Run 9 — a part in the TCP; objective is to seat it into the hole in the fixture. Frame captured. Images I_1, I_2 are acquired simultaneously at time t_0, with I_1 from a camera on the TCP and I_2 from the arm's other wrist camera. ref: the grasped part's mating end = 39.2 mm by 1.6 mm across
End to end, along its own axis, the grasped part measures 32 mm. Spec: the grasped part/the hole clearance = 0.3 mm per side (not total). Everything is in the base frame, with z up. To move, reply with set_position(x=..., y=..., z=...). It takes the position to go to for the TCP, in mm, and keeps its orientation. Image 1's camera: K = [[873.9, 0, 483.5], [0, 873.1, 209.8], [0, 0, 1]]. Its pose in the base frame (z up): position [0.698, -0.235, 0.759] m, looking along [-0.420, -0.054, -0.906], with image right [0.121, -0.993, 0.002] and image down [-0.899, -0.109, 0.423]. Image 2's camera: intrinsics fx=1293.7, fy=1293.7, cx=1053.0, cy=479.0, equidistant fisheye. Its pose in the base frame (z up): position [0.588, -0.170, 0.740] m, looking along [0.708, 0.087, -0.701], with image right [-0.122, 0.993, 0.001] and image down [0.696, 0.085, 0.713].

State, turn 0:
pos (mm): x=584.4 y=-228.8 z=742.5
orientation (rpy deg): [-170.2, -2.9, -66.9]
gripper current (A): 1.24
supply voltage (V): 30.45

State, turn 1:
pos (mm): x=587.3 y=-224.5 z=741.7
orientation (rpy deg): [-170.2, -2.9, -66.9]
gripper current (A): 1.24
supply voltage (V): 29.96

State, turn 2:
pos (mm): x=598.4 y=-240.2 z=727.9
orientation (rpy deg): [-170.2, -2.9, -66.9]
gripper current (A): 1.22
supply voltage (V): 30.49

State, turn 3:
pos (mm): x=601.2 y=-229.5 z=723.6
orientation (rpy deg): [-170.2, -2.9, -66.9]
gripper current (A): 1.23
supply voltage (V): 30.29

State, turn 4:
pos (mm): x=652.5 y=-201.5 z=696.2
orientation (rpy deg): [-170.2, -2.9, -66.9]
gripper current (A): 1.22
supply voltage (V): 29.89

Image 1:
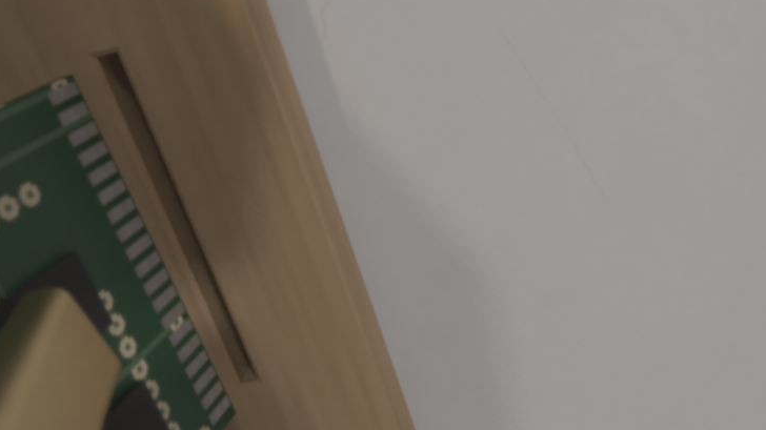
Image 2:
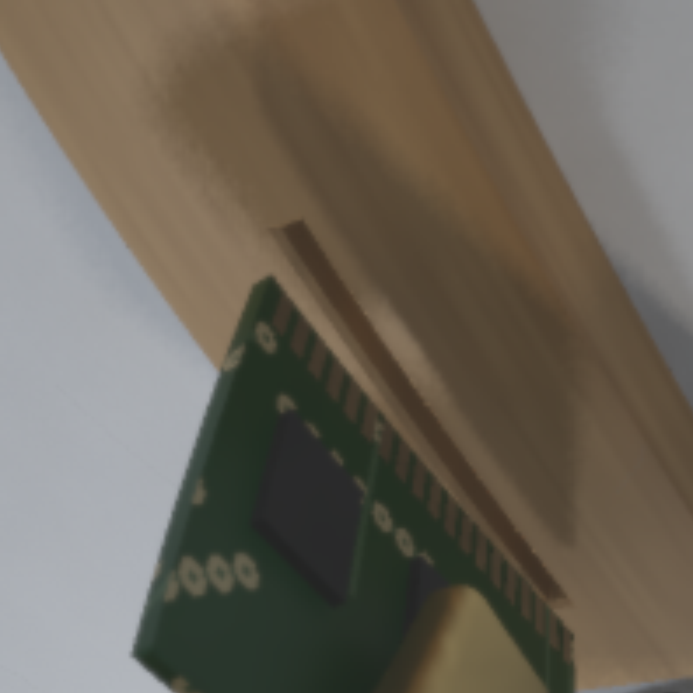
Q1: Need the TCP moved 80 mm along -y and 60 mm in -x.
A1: set_position(x=592.5, y=-281.5, z=696.2)

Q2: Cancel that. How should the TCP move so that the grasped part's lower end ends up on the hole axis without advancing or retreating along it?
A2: set_position(x=652.9, y=-202.8, z=696.2)
